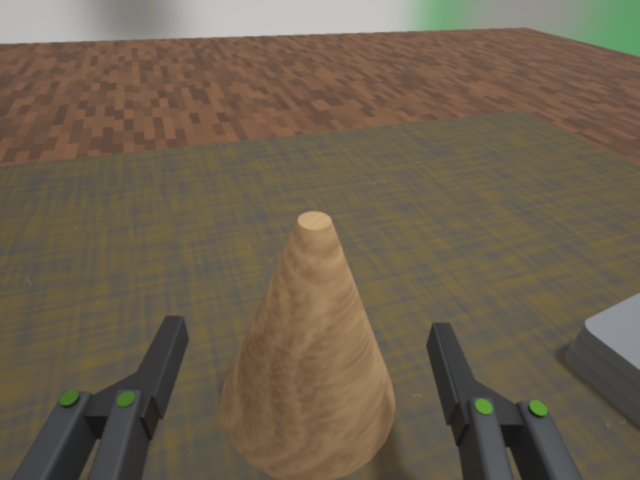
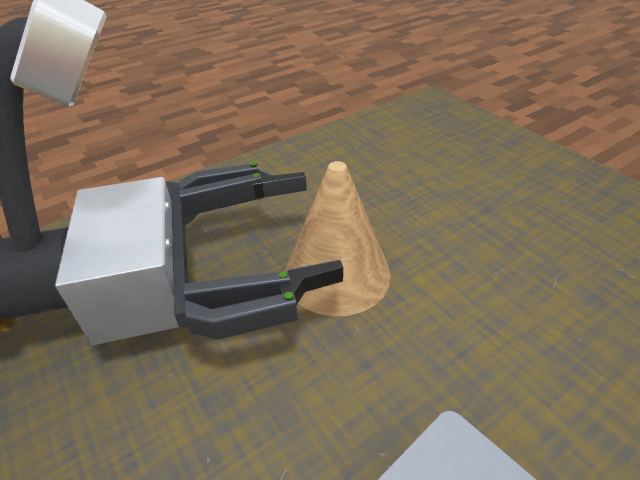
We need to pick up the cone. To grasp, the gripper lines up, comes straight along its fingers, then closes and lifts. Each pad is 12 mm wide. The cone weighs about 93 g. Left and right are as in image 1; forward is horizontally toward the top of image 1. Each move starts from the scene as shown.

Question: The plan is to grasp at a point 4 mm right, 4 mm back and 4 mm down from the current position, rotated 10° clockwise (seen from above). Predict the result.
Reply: It slips out as the fingers close.

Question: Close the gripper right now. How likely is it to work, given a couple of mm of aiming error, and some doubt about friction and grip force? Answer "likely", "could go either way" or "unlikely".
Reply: could go either way

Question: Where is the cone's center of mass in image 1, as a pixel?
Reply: [310, 353]
